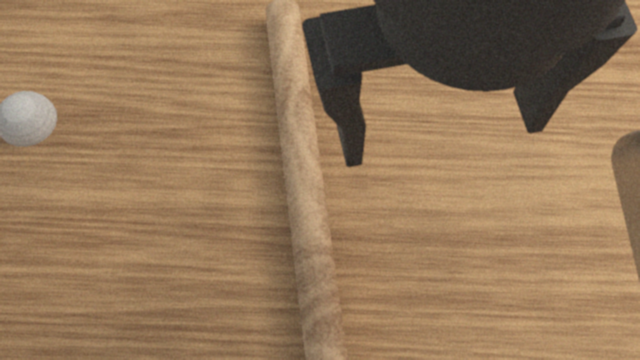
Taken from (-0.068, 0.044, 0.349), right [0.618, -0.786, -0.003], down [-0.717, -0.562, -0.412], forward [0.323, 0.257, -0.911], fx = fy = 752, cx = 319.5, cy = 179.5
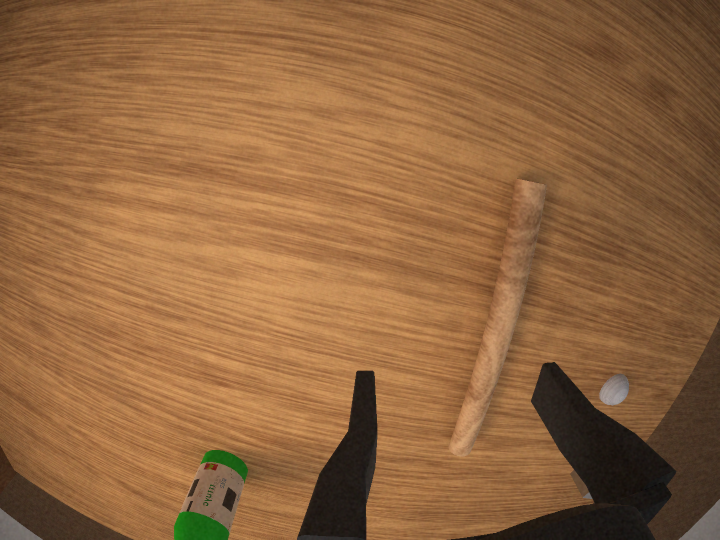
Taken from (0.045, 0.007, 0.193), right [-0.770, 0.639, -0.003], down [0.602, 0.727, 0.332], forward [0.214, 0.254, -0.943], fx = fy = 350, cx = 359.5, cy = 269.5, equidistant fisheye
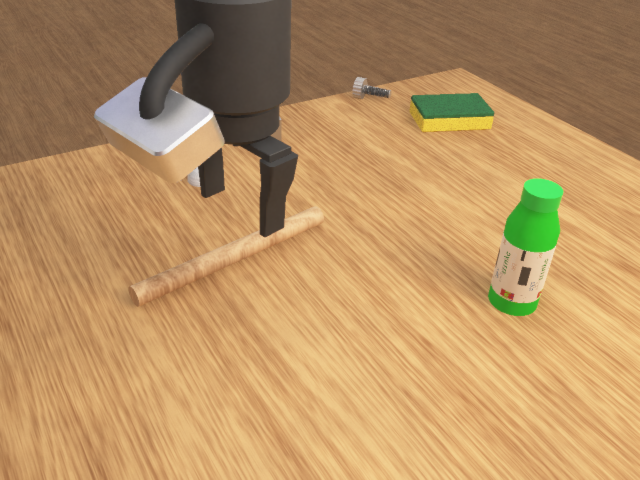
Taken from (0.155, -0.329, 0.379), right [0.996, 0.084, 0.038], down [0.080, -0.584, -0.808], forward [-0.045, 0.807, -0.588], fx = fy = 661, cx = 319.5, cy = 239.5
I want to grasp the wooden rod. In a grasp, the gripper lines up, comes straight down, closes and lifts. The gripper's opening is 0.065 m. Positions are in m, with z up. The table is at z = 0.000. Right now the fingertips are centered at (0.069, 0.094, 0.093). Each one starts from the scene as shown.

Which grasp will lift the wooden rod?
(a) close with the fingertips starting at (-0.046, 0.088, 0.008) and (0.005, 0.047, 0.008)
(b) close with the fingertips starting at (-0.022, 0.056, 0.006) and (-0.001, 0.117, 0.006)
(a)

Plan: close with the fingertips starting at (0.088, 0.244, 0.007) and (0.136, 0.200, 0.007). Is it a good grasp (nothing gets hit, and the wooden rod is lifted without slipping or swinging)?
Yes.

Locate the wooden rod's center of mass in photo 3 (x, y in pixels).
(234, 252)

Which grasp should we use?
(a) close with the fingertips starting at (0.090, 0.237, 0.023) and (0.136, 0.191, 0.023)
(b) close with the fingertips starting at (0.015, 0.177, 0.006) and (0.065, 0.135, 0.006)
(b)

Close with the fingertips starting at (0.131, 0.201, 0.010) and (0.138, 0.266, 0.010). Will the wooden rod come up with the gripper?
No.

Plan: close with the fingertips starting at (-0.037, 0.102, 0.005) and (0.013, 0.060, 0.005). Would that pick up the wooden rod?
Yes.

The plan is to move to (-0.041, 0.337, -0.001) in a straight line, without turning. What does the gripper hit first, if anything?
The dome

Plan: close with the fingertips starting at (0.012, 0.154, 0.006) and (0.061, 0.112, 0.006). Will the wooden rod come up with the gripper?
Yes.

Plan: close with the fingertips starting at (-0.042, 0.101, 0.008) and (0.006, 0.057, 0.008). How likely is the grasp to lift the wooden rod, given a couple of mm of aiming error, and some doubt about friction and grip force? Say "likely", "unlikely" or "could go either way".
likely
